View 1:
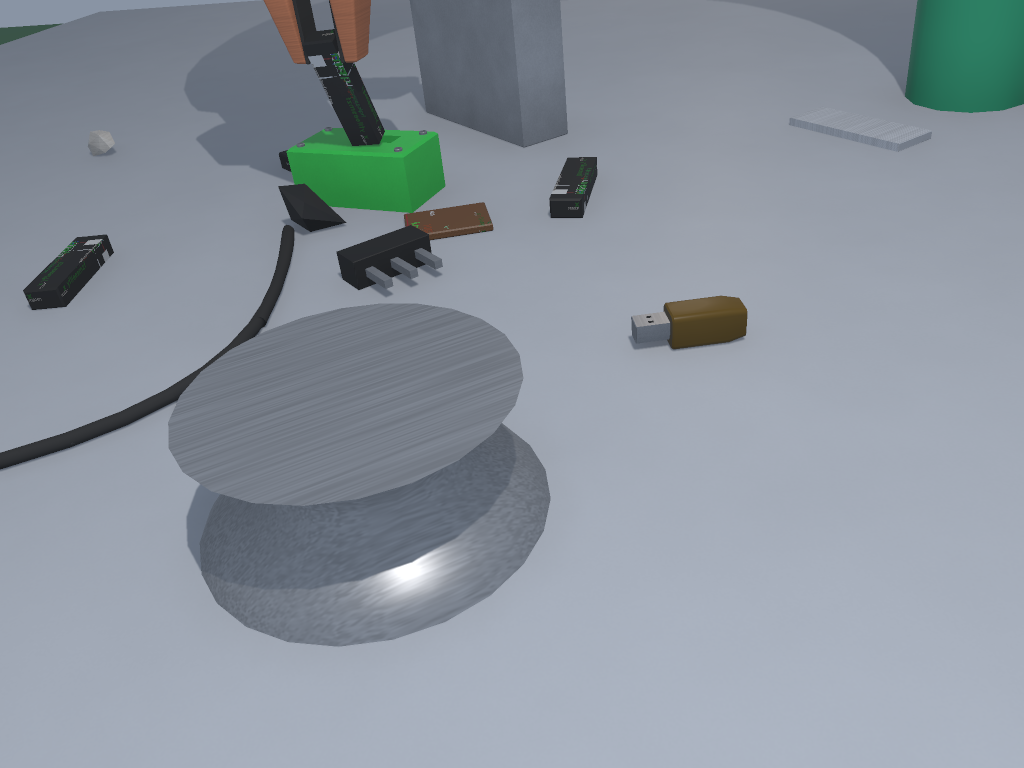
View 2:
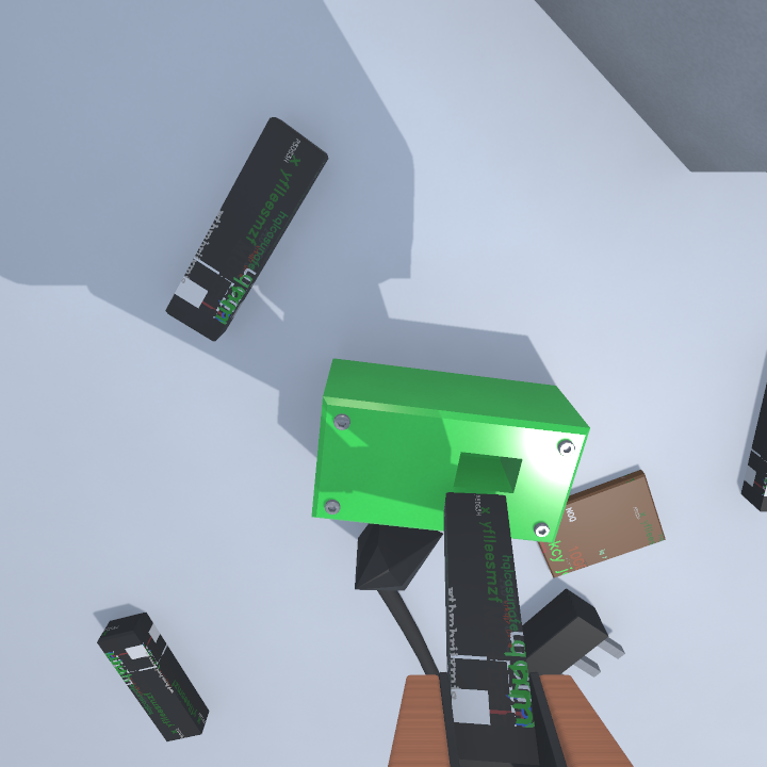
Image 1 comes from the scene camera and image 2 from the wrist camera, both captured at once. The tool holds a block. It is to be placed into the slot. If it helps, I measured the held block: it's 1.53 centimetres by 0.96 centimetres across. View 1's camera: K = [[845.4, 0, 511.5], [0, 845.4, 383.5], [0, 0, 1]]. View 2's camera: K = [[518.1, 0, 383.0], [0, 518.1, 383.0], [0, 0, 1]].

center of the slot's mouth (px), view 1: [382, 138]
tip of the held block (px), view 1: [369, 139]
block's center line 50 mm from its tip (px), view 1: [327, 51]
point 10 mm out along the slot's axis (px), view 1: [378, 119]
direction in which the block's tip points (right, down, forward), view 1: [0.25, 0.58, 0.78]
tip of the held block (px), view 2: [473, 502]
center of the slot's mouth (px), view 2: [487, 473]
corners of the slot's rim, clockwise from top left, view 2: [460, 451], [522, 458], [513, 493], [453, 486]
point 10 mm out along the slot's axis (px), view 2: [495, 495]
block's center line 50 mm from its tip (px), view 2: [489, 721]
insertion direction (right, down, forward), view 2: [0.00, -0.38, 0.92]
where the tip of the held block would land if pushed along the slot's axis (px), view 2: [472, 497]
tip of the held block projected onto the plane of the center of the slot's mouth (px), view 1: [370, 143]
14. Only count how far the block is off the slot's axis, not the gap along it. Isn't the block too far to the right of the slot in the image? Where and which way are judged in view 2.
No
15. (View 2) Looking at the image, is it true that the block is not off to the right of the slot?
Yes
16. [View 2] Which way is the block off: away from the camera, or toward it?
away
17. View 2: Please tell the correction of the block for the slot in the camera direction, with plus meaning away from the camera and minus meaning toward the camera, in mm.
-6.2 mm
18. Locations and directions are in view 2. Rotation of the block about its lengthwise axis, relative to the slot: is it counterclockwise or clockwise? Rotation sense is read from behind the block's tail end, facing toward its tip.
counterclockwise
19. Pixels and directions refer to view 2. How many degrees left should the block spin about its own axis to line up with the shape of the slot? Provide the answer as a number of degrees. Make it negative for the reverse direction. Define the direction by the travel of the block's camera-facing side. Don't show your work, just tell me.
-7
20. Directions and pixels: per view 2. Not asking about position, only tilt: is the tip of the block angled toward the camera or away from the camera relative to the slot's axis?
toward
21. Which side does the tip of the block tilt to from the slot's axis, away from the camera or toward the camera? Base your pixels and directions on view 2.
toward
